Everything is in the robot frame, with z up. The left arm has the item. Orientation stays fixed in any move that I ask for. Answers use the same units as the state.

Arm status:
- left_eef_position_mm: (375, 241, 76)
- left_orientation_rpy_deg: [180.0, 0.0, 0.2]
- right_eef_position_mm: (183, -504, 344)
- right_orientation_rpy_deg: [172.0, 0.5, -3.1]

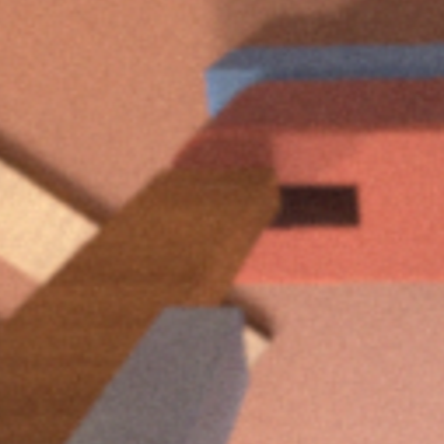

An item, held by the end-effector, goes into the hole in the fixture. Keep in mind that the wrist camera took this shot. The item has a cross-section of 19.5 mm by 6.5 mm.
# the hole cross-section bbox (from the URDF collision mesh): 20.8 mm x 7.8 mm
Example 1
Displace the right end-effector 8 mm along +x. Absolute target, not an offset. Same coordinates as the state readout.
(191, -504, 344)
